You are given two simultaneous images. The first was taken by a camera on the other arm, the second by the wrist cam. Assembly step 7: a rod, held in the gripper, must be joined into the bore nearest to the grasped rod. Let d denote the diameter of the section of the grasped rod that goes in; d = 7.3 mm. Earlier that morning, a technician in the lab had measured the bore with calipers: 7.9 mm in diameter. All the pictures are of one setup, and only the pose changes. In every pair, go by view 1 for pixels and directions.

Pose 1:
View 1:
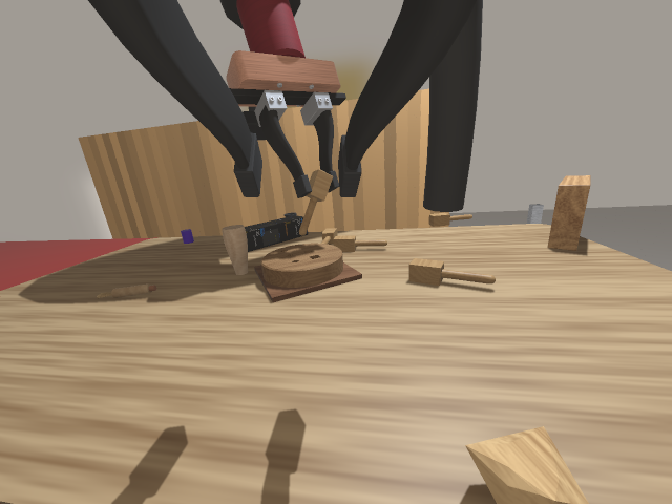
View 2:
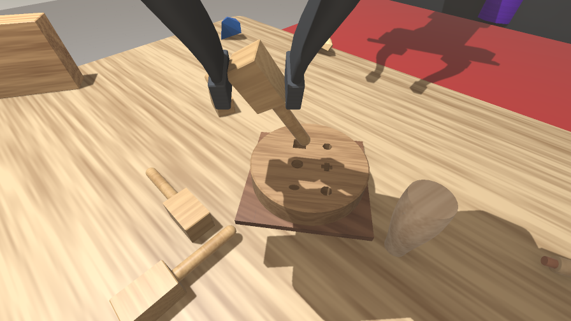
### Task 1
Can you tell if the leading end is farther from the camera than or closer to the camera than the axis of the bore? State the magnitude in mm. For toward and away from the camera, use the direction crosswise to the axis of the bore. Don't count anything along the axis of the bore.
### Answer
Closer, 2.5 mm
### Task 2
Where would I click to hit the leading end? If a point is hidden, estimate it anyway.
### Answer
(301, 235)
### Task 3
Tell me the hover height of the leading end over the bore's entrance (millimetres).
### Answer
18.5 mm

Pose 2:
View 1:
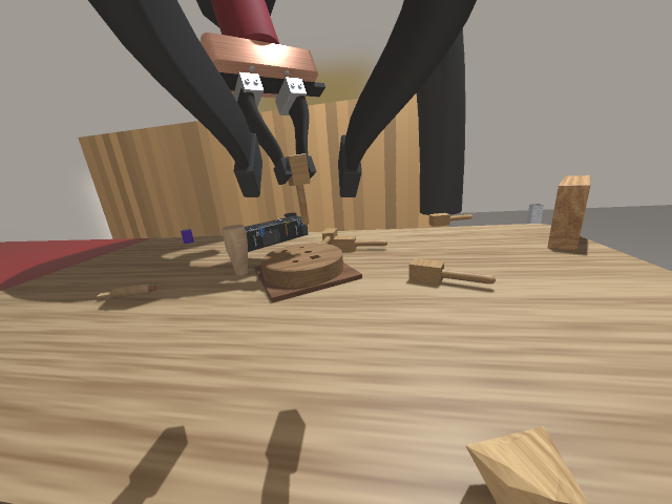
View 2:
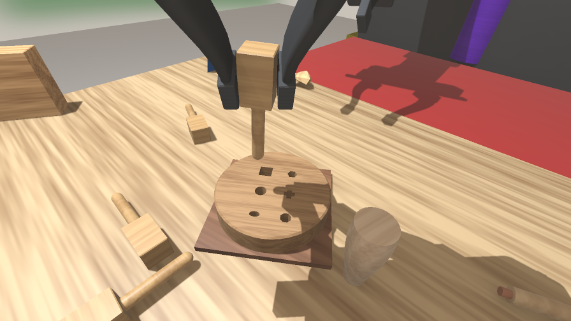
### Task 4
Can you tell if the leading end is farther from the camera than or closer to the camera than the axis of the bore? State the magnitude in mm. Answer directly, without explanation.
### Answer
Closer, 0.4 mm
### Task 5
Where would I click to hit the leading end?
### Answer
(306, 224)
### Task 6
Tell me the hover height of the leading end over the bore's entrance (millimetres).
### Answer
28.2 mm

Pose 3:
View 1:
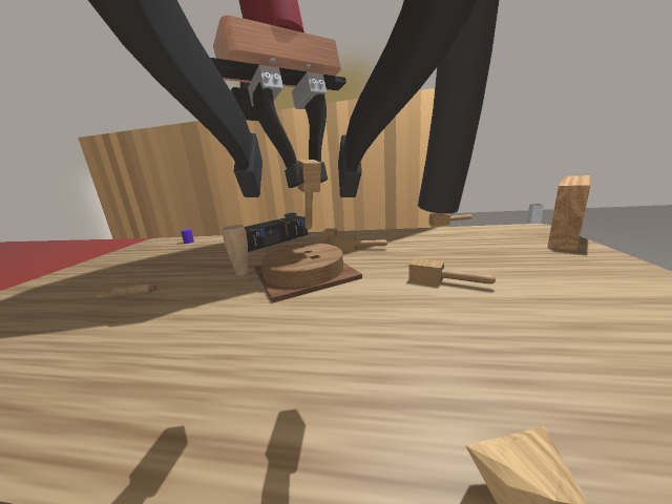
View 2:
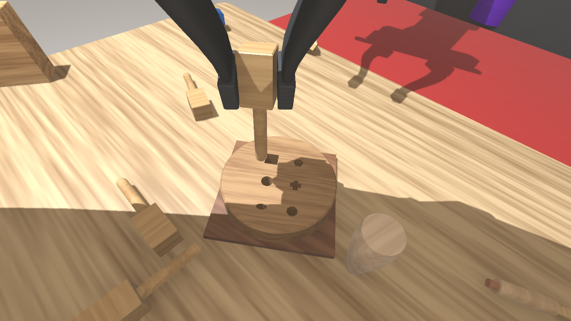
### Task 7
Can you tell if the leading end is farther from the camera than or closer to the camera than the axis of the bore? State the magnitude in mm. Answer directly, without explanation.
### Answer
Farther, 1.6 mm
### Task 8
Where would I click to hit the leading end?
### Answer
(308, 229)
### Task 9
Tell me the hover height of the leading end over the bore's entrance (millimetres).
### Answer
23.1 mm

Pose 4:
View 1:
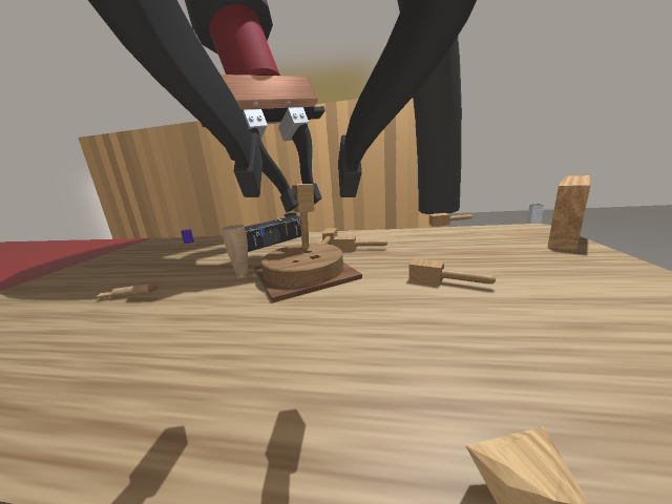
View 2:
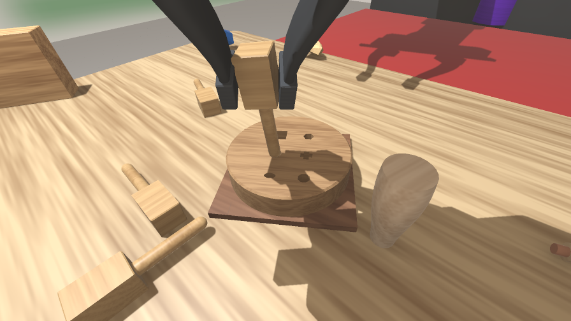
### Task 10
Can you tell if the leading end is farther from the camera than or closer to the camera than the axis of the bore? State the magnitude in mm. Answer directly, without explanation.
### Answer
Farther, 3.5 mm
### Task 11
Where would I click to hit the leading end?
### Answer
(305, 249)
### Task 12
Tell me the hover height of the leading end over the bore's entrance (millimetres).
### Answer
1.5 mm
